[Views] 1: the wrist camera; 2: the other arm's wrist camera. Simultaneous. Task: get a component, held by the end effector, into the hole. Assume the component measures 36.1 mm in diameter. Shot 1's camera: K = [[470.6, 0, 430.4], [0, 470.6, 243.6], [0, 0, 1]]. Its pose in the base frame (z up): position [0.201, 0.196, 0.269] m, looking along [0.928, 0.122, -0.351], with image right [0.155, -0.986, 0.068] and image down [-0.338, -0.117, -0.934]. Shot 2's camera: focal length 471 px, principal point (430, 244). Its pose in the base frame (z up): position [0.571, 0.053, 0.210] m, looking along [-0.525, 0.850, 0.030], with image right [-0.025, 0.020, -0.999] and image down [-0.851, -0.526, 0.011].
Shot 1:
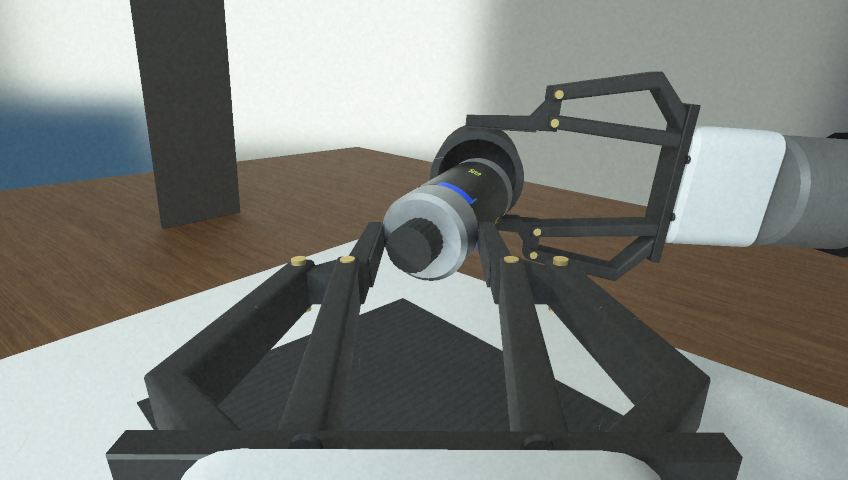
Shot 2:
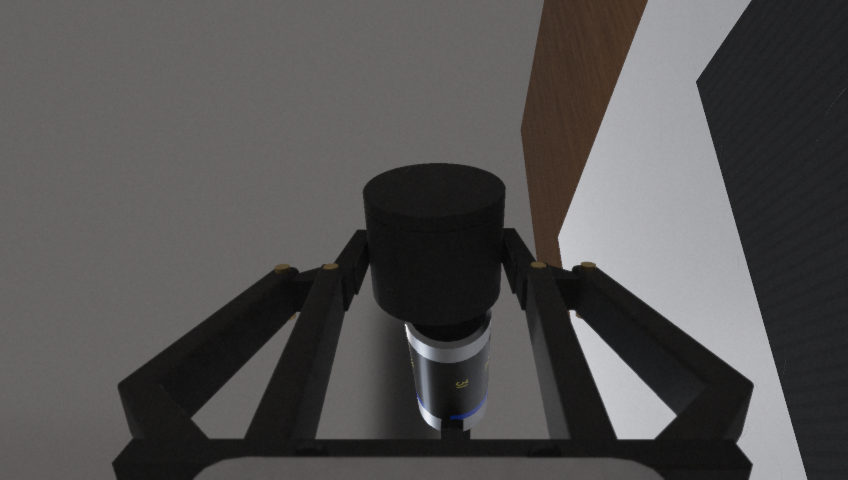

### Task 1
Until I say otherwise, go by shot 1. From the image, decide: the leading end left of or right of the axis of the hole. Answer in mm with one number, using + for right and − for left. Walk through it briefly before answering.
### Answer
Leading end at (479, 191), hole at (476, 178)
Gap along the axis ≈ 10.1 mm
Pushed straight in, it lands at (479, 187)
Its miss has a component of 3.6 px right
Scale that way ≈ 1.83 px/mm
Offset = 3.6 / 1.83 = 2.0 mm
Final answer: 2.0

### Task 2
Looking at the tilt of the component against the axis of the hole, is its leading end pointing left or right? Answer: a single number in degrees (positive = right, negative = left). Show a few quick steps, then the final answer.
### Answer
Leading end at (479, 191)
50 mm back along its center line: (447, 218)
If it were straight, that would be at (478, 219)
The difference has a component of 31.1 px left
At about 2.3 px/mm, that's 31.1 / 2.3 = 13.5 mm
Its tail end leans asin(13.5 / 50) = 16° that way, so its leading end points right
Final answer: 16

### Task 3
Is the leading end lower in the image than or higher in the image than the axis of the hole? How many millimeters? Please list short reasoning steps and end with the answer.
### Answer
Leading end at (479, 191), hole at (476, 178)
Gap along the axis ≈ 10.1 mm
Pushed straight in, it lands at (479, 187)
Its miss has a component of 8.0 px down in the image
Scale that way ≈ 1.79 px/mm
Offset = 8.0 / 1.79 = 4.5 mm
Final answer: lower, 4.5 mm

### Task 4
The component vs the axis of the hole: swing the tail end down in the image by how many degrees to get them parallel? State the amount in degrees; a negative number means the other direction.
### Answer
-1
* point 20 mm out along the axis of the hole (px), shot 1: (475, 187)
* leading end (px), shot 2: (447, 308)
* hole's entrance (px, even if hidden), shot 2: (436, 285)
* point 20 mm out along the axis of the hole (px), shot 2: (437, 324)
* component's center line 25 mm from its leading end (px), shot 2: (449, 343)
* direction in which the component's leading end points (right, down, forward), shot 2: [-0.06, -0.71, -0.70]
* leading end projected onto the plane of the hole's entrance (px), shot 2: (447, 288)
